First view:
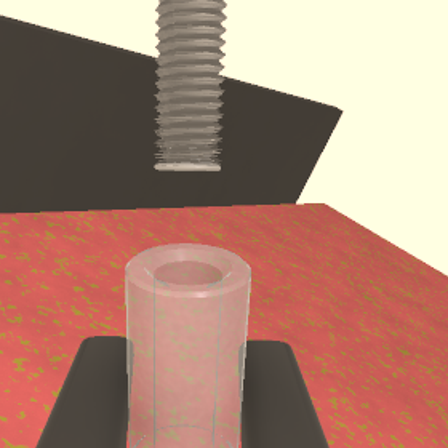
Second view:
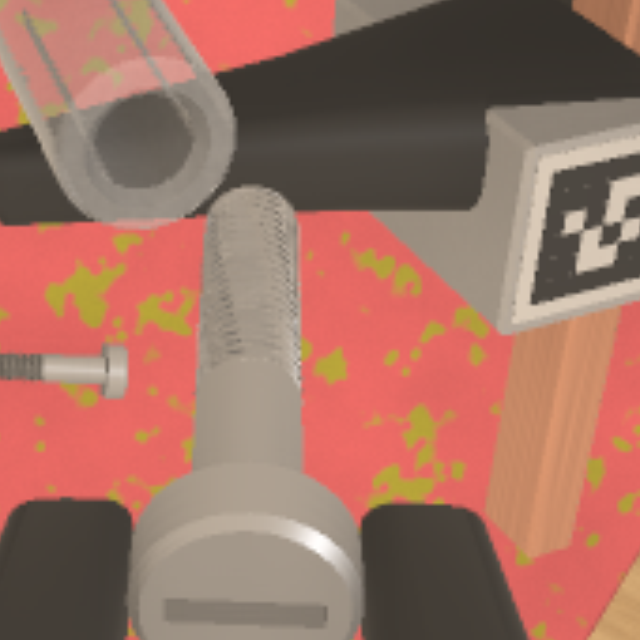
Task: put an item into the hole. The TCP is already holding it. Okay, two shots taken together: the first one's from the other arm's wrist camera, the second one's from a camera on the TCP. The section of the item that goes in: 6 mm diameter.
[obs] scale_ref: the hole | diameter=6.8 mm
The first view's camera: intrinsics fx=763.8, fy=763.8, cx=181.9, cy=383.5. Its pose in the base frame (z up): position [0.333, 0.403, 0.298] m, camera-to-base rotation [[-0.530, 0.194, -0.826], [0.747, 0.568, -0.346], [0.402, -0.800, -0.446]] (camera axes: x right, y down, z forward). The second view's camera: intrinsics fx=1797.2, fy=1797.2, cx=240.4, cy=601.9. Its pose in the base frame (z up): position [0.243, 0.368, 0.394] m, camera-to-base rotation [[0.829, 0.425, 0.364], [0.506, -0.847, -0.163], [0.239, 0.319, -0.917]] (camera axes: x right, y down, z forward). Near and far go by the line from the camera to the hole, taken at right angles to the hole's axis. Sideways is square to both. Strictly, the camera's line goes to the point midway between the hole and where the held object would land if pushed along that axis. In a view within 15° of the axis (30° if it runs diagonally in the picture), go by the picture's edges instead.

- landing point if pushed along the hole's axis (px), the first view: (185, 282)
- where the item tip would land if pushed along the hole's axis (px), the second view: (202, 146)
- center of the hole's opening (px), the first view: (188, 266)
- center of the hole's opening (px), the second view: (147, 149)
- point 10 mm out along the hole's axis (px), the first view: (190, 164)
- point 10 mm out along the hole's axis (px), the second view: (191, 224)

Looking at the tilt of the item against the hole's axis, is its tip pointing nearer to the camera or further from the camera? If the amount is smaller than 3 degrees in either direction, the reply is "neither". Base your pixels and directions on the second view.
further

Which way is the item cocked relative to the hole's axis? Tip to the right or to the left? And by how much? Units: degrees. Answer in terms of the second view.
16.2 degrees right

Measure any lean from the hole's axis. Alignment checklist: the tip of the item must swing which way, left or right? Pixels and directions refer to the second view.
left
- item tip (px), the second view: (251, 226)
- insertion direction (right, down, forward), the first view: [-0.02, 0.84, 0.54]
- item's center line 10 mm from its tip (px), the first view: (190, 46)
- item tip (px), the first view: (187, 170)
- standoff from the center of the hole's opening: 10.6 mm

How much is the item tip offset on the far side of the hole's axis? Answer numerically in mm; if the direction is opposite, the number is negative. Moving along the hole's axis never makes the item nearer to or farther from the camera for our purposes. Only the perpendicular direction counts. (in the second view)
2.0

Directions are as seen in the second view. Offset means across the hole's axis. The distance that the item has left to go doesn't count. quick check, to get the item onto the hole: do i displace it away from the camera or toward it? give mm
toward the camera, 2.0 mm

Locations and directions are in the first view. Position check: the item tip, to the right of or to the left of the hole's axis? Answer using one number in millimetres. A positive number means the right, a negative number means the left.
-0.3
